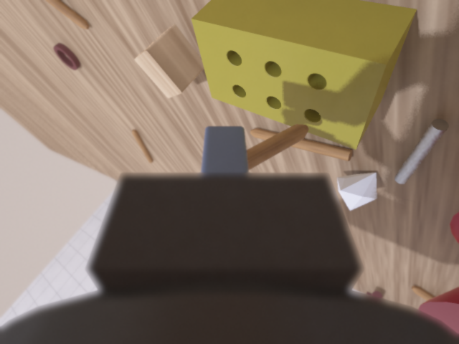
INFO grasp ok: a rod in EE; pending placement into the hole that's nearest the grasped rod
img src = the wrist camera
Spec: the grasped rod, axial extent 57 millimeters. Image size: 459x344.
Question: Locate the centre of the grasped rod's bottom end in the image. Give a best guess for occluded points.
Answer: [305, 128]

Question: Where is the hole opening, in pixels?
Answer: [312, 116]

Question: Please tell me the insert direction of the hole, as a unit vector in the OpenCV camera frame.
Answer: [0.54, -0.75, 0.38]

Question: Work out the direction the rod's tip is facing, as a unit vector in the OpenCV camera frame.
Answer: [0.78, -0.43, 0.46]

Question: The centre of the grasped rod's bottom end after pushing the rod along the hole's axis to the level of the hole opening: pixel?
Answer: [314, 114]

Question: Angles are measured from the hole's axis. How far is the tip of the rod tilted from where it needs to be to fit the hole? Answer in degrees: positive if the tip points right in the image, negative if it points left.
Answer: +21°

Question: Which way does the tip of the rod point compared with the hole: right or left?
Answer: Right

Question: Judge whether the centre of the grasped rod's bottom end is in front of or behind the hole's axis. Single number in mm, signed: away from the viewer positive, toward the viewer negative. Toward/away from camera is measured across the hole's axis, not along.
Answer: -1.4

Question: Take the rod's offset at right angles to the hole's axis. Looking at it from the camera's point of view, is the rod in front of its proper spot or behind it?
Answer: front

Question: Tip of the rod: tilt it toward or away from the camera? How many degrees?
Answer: Toward, 11°
